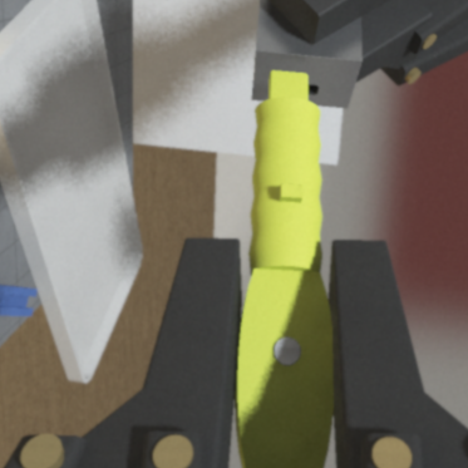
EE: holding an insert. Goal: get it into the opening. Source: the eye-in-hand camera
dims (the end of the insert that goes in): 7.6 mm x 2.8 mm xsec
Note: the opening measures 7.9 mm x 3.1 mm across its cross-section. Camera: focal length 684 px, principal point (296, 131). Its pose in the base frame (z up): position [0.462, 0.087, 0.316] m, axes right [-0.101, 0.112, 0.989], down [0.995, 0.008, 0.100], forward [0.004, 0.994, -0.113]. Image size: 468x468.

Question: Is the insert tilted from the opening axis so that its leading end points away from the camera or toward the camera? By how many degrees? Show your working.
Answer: Leading end at (288, 75)
50 mm back along its center line: (284, 328)
If it were straight, that would be at (275, 325)
The difference has a component of 2.5 px away from the camera
At about 1.78 px/mm, that's 2.5 / 1.78 = 1.4 mm
Its tail end leans asin(1.4 / 50) = 2° that way, so its leading end points toward the camera
=> toward, 2°

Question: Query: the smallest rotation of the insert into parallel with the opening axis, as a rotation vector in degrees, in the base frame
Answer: [1, 1, -2]

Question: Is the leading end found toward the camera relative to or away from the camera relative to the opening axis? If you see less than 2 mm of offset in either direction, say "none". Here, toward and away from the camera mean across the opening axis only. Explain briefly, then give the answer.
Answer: Leading end at (288, 75), opening at (298, 88)
Gap along the axis ≈ 3.0 mm
Pushed straight in, it lands at (288, 63)
Its miss has a component of 24.6 px toward the camera
Scale that way ≈ 2.89 px/mm
Offset = 24.6 / 2.89 = 8.5 mm
=> toward

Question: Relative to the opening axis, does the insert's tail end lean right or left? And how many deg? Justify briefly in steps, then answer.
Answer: Leading end at (288, 75)
50 mm back along its center line: (284, 328)
If it were straight, that would be at (275, 325)
The difference has a component of 8.7 px right
At about 6.19 px/mm, that's 8.7 / 6.19 = 1.4 mm
Its tail end leans asin(1.4 / 50) = 2° that way, so its leading end points left
=> right, 2°

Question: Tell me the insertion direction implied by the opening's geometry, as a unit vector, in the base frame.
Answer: [-0.84, 0.52, -0.11]

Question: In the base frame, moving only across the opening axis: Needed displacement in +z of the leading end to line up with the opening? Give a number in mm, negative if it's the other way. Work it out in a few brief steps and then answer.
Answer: Move right ≈ 2.2 mm, along [-0.06, 0.12, 0.99]
Move away from the camera ≈ 8.5 mm, along [0.53, 0.84, -0.07]
z: 2.2 × 0.99 + 8.5 × -0.07 = 1.6 mm
=> 1.6

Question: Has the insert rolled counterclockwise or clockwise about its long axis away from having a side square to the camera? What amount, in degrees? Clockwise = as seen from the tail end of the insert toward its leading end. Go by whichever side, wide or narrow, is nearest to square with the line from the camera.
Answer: clockwise, 7°

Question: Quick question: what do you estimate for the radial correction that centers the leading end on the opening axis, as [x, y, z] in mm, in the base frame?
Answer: [4.4, 7.4, 1.6]

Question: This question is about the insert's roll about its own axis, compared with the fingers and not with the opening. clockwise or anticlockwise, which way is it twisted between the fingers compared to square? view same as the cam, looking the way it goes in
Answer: clockwise

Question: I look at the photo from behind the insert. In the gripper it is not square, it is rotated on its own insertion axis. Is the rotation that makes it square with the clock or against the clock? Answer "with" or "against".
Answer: against
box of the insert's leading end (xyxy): [268, 69, 308, 81]
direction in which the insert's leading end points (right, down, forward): [0.01, -0.86, 0.51]
